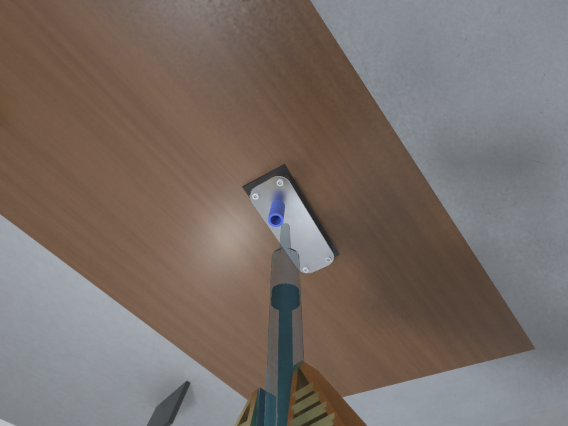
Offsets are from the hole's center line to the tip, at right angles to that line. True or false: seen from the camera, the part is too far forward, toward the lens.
True
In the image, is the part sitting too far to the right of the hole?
Yes
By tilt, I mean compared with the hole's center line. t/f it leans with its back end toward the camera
false
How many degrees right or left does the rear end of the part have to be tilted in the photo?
4° left.
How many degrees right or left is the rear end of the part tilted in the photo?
4° right.
